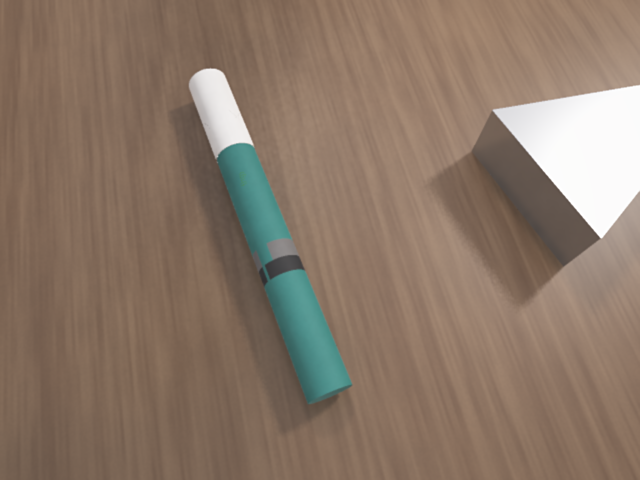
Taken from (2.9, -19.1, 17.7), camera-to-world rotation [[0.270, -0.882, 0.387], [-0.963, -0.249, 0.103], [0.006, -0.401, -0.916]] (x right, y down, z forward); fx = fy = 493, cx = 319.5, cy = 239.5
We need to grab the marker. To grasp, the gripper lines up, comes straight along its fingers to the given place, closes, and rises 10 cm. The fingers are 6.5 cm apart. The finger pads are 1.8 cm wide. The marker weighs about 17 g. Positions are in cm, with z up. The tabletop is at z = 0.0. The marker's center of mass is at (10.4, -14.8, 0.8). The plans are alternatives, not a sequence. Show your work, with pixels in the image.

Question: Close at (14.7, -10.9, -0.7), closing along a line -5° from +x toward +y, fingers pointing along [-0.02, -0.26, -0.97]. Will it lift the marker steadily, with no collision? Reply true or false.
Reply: Open fingertips: (179, 187) and (242, 76)
Their height above the table: -0.7 cm
Way in: a finger hits the table at (148, 175).
Answer: false

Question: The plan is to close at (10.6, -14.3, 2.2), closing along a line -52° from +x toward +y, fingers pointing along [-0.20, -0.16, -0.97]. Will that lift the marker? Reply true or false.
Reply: Open fingertips: (157, 224) and (328, 164)
Their height above the table: 2.2 cm
Way in: clear.
Between the pads: nothing. They close 0.3 cm short of it.
Answer: false

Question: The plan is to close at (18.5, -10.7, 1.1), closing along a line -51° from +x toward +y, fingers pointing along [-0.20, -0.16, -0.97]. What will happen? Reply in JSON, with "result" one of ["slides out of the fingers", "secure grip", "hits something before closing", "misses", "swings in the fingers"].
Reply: Open fingertips: (160, 58) and (297, 16)
Their height above the table: 1.1 cm
Way in: clear.
Between the pads: nothing. They close 1.0 cm to the side of it.
Answer: {"result": "misses"}
